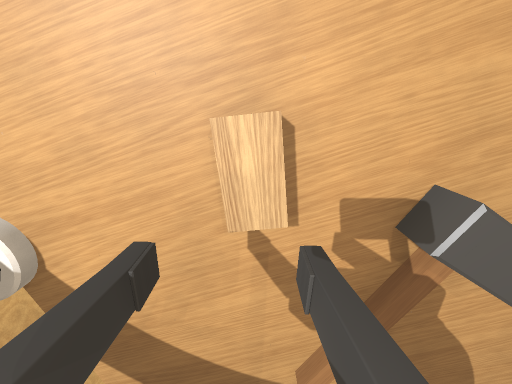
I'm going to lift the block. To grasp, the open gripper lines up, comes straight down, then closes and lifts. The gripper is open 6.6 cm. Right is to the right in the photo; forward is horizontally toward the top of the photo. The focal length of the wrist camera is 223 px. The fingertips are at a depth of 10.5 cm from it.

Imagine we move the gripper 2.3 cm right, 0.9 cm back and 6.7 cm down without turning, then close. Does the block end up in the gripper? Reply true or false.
false

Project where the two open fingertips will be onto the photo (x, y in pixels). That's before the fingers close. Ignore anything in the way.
(225, 215) and (311, 217)

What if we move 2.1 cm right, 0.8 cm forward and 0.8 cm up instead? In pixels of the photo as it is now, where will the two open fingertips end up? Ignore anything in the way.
(197, 254) and (350, 258)

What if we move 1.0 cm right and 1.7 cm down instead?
(189, 239) and (310, 242)

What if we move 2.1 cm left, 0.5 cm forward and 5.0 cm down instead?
(156, 208) and (253, 210)

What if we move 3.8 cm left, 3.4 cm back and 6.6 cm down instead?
(149, 244) and (232, 246)

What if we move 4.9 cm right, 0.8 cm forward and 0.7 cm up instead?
(262, 254) and (412, 257)

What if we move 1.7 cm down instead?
(170, 240) and (292, 243)
